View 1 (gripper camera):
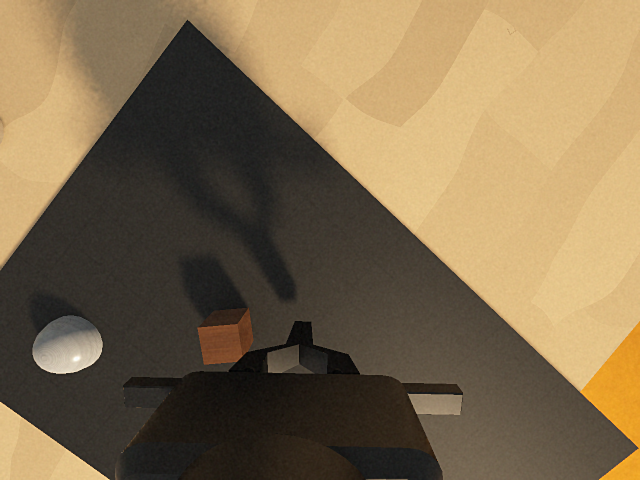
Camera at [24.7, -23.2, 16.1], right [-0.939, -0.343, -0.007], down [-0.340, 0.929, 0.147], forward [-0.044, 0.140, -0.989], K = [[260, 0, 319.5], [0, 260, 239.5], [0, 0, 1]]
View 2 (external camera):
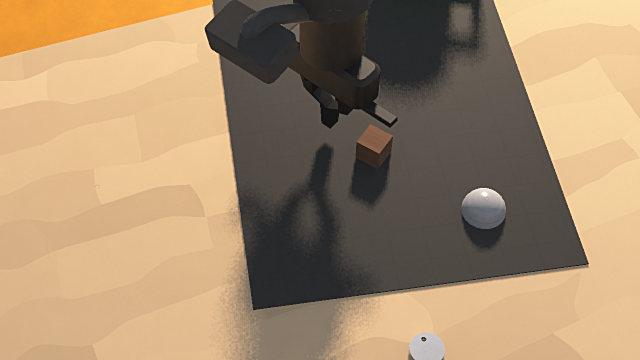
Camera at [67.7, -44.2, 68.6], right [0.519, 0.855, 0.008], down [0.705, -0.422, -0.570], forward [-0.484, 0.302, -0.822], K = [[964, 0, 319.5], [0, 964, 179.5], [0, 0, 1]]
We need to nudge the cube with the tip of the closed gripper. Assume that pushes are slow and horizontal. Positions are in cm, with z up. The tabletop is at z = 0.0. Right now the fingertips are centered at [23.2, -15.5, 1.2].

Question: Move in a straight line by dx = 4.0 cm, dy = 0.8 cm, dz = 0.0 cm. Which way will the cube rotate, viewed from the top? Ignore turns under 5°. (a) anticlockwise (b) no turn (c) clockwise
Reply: a

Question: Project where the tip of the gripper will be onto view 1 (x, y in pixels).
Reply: [236, 320]

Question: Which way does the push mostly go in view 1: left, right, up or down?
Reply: left

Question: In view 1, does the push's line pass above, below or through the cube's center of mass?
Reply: Above it

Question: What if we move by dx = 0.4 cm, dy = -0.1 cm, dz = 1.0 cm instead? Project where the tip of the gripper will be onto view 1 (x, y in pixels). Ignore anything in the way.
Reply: [294, 335]
